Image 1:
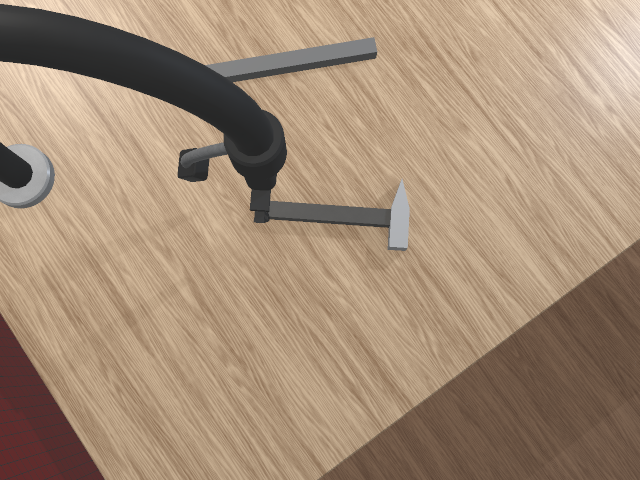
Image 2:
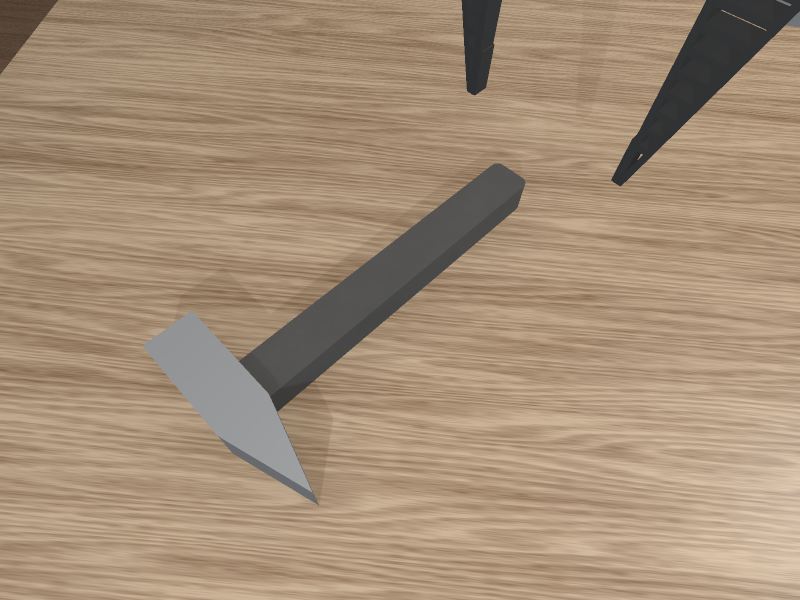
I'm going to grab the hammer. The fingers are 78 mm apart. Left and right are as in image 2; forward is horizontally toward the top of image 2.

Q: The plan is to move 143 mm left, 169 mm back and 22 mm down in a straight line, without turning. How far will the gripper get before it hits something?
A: All the way
